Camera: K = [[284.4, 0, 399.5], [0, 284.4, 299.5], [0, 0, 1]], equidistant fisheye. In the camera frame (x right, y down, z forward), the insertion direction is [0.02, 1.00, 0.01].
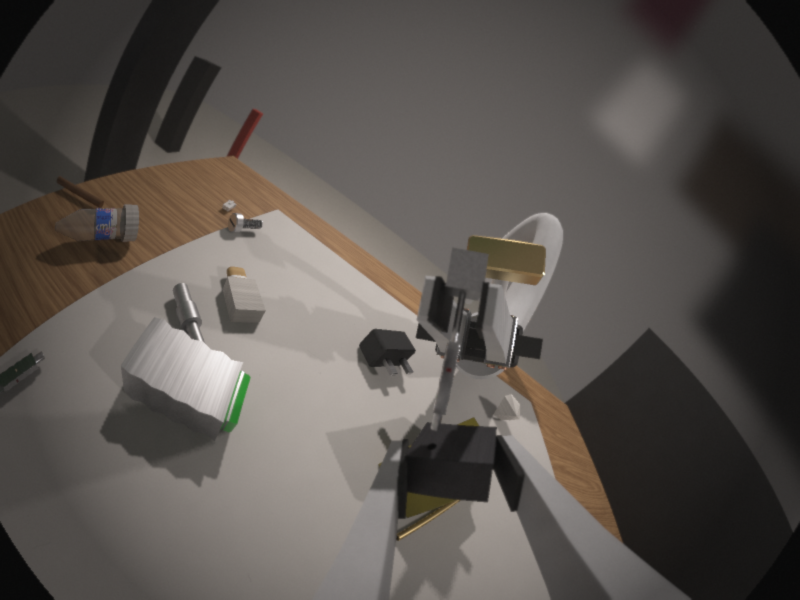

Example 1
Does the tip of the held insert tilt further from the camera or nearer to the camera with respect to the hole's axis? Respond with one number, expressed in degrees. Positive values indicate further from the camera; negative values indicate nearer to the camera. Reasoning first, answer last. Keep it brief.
If it were straight, the held insert would be seen about 64° from end-on
It's seen about 76° from end-on
Its back end leans 76 - 64 = 12° further from the camera, so its tip points nearer to the camera
=> -12
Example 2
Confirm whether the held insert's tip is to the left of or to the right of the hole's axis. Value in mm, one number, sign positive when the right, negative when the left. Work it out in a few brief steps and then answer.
Tip at (435, 428), hole at (431, 446)
Gap along the axis ≈ 6.3 mm
Pushed straight in, it lands at (434, 444)
Its miss has a component of 2.9 px to the right
Scale that way ≈ 2.96 px/mm
Offset = 2.9 / 2.96 = 1.0 mm
=> 1.0
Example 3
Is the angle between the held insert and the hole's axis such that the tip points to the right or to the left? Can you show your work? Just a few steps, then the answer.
Tip at (435, 428)
50 mm back along its center line: (464, 284)
If it were straight, that would be at (434, 276)
The difference has a component of 31.5 px to the right
At about 3.05 px/mm, that's 31.5 / 3.05 = 10.3 mm
Its back end leans asin(10.3 / 50) = 12° that way, so its tip points to the left
=> Left
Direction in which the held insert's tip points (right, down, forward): [-0.21, 0.96, -0.17]
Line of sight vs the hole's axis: 60°
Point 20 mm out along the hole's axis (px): (432, 392)
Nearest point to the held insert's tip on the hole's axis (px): (431, 430)
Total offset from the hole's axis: 1.6 mm
